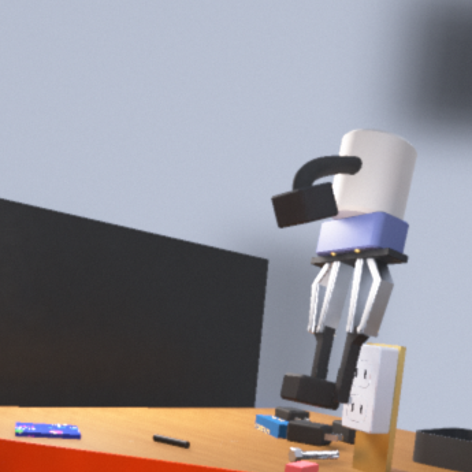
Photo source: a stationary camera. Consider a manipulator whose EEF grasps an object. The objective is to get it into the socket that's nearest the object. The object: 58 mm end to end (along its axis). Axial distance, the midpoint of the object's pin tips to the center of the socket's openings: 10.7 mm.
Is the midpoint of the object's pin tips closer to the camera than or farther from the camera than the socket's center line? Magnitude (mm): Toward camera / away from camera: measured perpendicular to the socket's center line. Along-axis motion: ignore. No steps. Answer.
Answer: Closer, 1 mm
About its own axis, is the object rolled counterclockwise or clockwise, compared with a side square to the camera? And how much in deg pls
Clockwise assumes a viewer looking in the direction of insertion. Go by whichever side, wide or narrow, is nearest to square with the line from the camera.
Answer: Can't tell exactly from this view: probably between 3.0 degrees clockwise and 31.0 degrees counterclockwise. A closer look or another angle would help.
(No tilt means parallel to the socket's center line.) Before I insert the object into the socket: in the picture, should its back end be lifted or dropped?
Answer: Dropped
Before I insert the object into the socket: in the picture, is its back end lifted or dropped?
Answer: Lifted
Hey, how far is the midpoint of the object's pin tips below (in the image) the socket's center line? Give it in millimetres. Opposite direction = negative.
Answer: -6
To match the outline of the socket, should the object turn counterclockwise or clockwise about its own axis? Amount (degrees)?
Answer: Hard to tell from this view: probably between 16.0 degrees clockwise and 17.0 degrees counterclockwise. I'd look again from closer, or from another side.
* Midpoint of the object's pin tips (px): x=347, y=400
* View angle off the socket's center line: 54.3 degrees
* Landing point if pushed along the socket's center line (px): x=357, y=400
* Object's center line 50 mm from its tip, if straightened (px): x=296, y=397
